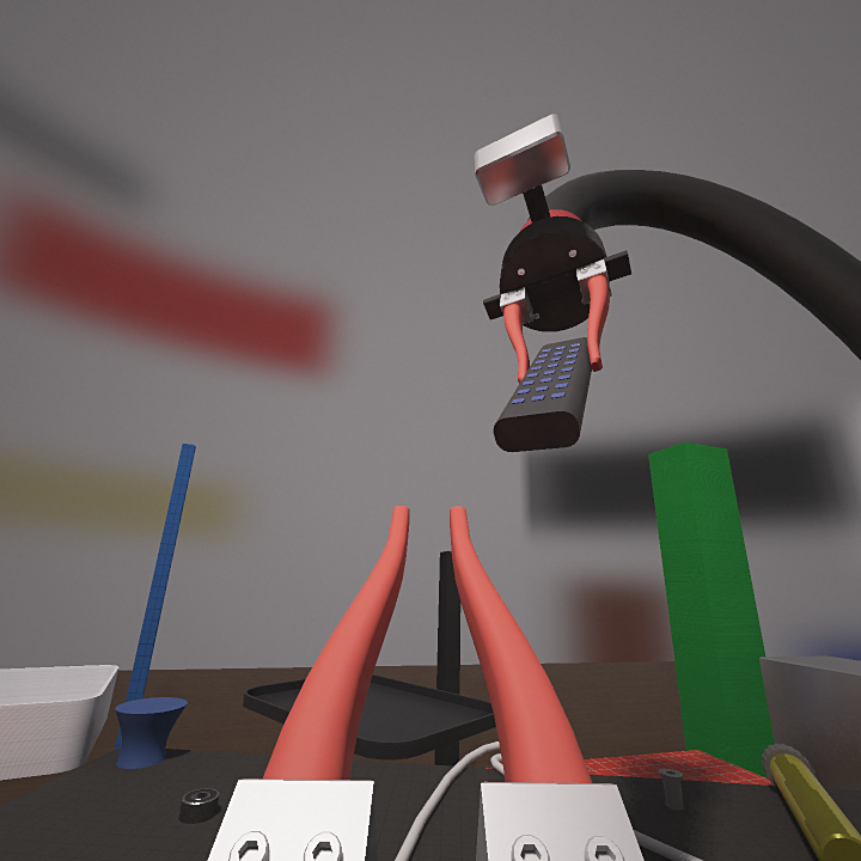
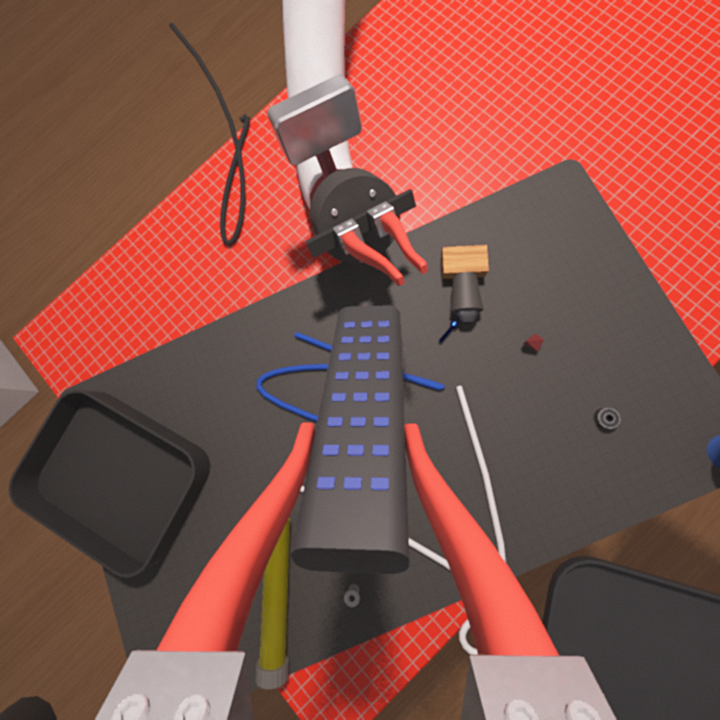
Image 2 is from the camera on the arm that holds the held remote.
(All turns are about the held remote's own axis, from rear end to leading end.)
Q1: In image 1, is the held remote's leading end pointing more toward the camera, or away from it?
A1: toward

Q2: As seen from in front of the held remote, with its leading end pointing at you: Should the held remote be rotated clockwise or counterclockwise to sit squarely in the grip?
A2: counterclockwise
